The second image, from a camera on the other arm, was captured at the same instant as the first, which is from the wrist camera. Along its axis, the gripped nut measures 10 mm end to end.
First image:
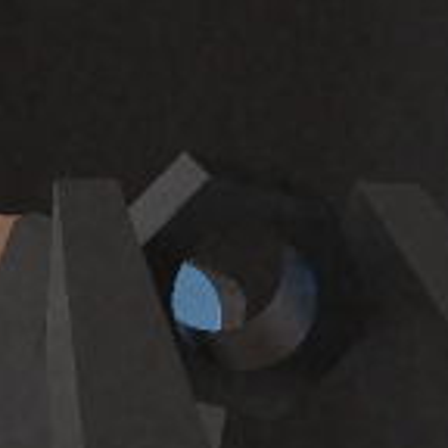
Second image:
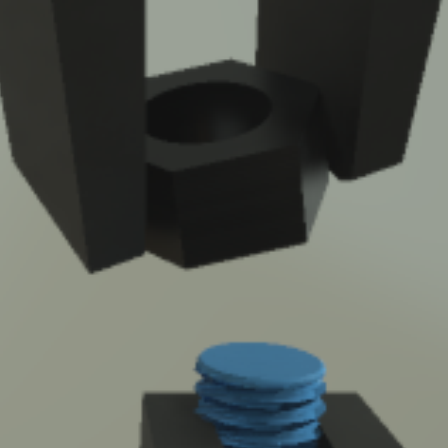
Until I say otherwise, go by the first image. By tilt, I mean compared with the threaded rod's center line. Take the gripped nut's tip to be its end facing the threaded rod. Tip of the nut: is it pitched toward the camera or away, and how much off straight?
Away, 13°

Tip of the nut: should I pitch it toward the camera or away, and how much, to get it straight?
Toward, 13°

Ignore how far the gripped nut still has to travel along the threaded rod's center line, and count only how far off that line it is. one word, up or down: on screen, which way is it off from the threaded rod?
up

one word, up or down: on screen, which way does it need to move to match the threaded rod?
down

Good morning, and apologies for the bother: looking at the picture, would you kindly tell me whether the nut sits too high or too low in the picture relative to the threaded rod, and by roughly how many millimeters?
Too high, by 6 mm

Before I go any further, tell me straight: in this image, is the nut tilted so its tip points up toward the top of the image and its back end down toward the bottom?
Yes

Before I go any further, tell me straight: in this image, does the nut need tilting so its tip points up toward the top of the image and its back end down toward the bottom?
No

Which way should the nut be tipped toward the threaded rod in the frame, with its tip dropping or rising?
dropping

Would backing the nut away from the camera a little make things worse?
No

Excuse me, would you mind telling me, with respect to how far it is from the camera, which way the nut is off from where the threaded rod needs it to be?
Too near the camera
